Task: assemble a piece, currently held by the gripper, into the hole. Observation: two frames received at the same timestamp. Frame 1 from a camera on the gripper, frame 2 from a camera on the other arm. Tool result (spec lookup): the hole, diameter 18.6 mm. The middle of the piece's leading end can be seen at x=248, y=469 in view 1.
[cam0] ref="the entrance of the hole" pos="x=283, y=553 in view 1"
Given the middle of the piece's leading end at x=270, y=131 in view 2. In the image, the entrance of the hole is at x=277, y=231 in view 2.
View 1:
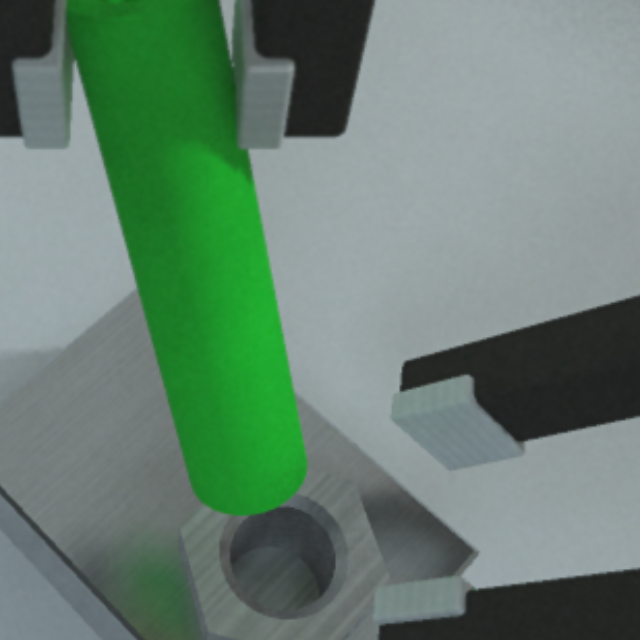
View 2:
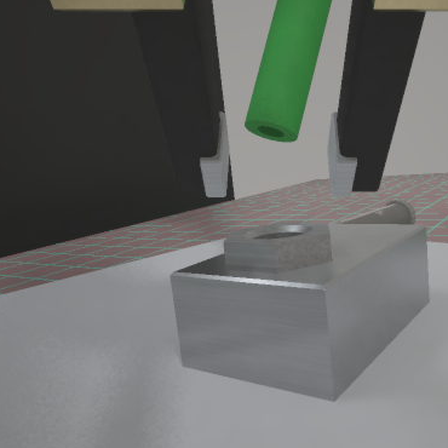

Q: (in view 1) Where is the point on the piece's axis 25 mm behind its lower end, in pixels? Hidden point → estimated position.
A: x=219, y=344

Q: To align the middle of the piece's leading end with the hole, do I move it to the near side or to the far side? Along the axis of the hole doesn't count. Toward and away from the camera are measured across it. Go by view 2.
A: near side

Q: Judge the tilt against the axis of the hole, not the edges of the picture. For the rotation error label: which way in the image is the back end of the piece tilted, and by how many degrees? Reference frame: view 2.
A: Right, 19.5°

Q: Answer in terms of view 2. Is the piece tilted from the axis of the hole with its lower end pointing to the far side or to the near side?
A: near side

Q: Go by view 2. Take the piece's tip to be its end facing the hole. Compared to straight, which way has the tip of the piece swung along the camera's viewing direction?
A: Toward the camera

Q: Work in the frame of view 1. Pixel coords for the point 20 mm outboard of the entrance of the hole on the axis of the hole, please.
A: x=295, y=513

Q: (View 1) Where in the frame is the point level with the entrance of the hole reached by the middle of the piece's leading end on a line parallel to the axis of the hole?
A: x=235, y=538

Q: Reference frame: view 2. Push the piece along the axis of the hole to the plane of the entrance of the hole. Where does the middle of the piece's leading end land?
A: x=280, y=227

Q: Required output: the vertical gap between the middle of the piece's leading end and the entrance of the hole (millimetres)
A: 32.0

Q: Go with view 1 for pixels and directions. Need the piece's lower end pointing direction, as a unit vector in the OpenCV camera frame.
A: [0.21, 0.82, 0.53]

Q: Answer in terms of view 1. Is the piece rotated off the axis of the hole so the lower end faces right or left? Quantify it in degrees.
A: 17.8° right

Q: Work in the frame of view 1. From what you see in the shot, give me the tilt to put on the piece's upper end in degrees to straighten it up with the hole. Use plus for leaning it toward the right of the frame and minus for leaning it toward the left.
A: 17.8°

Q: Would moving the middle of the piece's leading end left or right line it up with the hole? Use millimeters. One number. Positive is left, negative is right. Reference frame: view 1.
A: -8.7
